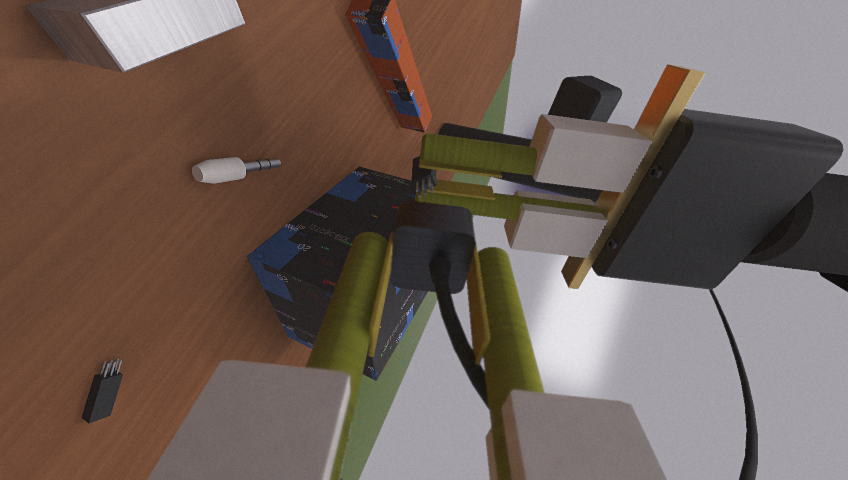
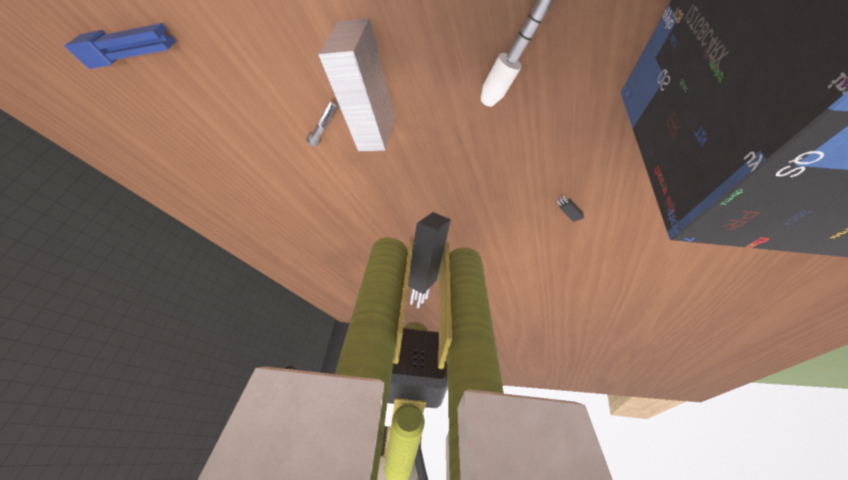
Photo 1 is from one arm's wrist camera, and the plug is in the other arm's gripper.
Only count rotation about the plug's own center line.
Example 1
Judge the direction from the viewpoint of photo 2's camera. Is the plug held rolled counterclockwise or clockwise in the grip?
Clockwise

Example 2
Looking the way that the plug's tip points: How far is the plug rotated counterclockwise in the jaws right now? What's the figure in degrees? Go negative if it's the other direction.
-29

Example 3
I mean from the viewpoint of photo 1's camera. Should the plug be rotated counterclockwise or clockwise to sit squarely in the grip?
Clockwise
